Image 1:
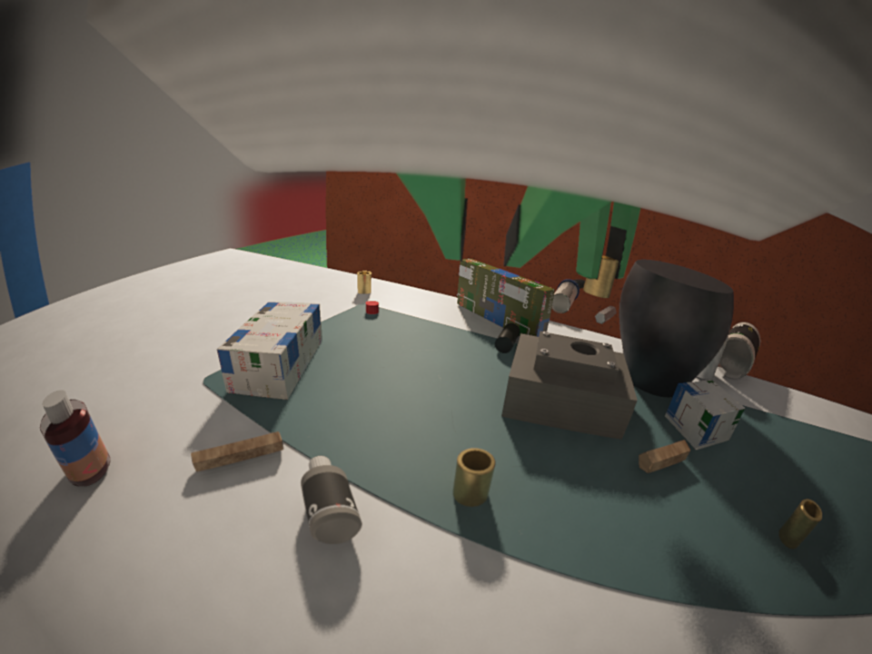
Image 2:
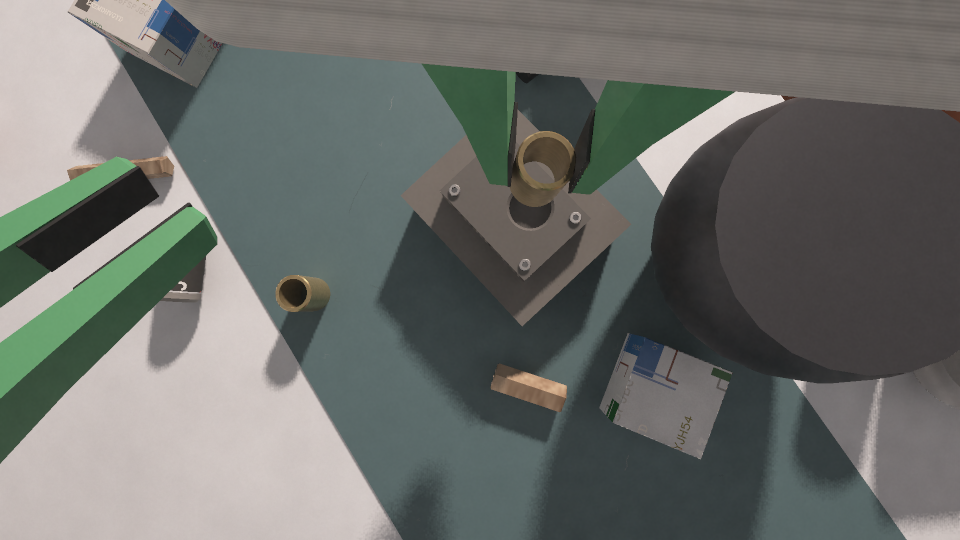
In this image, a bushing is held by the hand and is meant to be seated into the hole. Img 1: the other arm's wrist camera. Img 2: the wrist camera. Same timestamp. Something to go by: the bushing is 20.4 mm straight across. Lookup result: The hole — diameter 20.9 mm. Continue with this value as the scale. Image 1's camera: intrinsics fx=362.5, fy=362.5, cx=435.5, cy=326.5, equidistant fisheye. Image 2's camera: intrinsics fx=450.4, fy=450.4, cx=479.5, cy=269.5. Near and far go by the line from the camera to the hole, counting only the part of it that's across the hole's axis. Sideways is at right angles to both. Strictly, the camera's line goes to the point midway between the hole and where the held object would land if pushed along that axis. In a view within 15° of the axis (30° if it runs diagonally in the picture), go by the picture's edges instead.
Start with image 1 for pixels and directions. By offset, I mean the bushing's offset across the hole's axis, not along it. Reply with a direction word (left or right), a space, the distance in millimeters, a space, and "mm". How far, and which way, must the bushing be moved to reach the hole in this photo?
right 0.8 mm

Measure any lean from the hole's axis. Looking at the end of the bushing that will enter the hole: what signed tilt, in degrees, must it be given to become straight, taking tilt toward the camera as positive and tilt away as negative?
-4°
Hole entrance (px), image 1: (584, 348)
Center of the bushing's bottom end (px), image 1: (596, 293)
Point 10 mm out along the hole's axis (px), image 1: (587, 336)
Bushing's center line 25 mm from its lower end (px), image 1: (604, 260)
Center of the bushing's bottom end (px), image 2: (534, 181)
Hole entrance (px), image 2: (530, 207)
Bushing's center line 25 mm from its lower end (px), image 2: (545, 162)
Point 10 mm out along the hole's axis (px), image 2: (531, 202)
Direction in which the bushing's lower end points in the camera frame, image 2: [-0.03, 0.06, 1.00]
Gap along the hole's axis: 4.48 cm
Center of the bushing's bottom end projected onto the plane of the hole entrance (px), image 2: (528, 206)
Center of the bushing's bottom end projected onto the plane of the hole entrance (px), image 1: (583, 348)
